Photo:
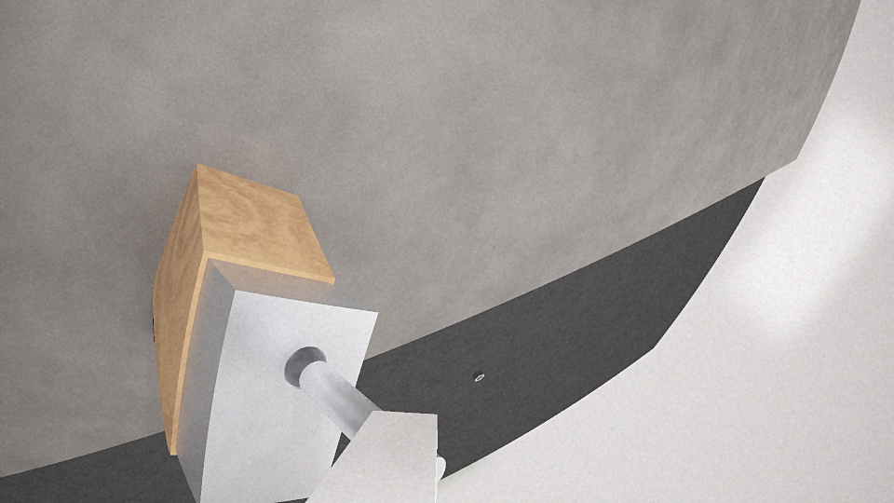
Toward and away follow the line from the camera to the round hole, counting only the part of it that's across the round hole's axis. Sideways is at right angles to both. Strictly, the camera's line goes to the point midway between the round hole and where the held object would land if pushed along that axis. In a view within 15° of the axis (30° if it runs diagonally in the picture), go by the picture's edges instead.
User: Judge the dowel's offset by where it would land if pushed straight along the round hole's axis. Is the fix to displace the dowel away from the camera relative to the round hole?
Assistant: No
